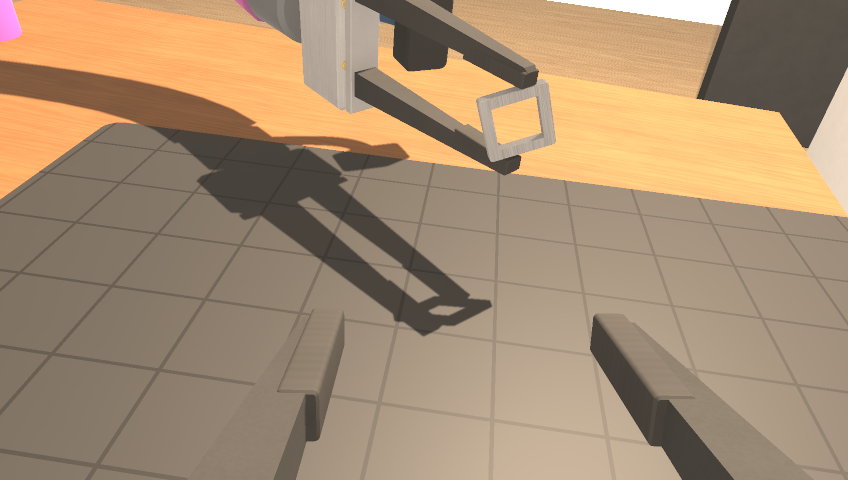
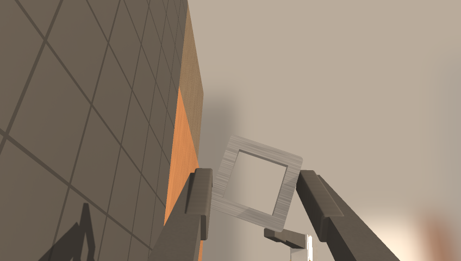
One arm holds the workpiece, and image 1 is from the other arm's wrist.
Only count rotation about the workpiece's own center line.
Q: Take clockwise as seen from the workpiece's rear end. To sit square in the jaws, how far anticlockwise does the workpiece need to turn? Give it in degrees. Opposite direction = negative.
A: 18

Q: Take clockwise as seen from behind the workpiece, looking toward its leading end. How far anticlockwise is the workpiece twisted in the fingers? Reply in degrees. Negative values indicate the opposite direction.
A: -18

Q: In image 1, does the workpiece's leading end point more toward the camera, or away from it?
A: Toward
